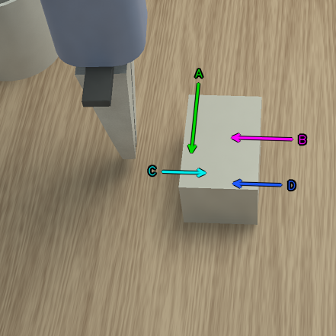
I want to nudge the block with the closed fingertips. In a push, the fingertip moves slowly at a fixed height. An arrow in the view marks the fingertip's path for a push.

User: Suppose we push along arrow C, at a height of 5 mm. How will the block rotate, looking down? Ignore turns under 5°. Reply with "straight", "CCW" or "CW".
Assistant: straight
